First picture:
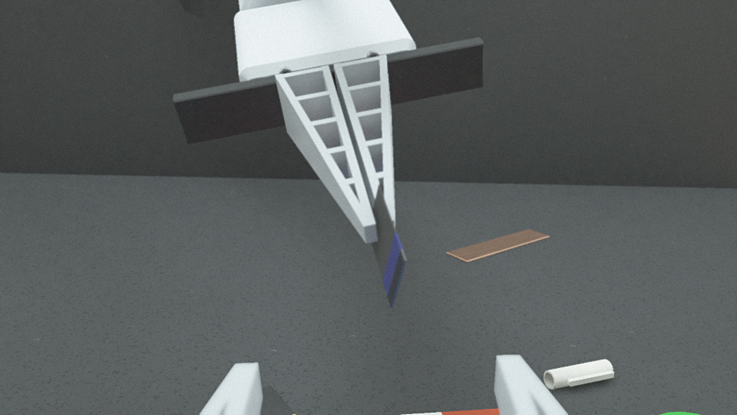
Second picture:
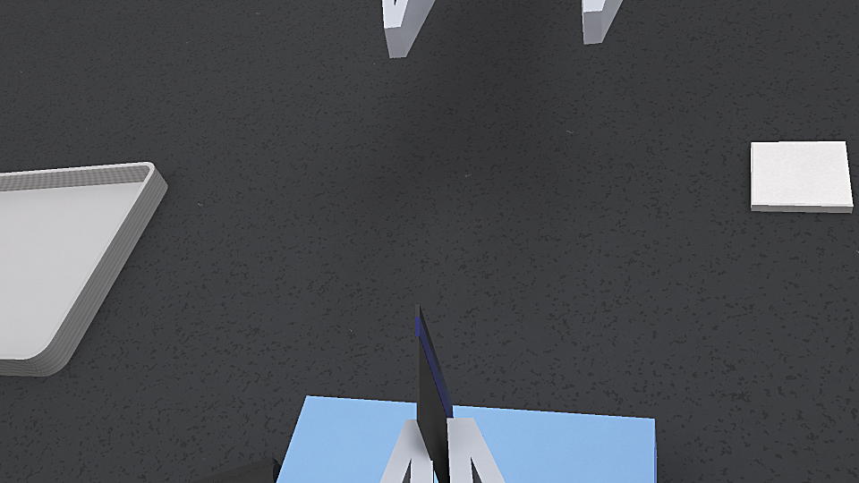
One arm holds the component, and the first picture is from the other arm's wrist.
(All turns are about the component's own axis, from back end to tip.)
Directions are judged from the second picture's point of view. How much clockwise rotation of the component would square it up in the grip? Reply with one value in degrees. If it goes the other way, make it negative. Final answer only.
14

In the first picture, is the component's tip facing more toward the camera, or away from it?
Toward
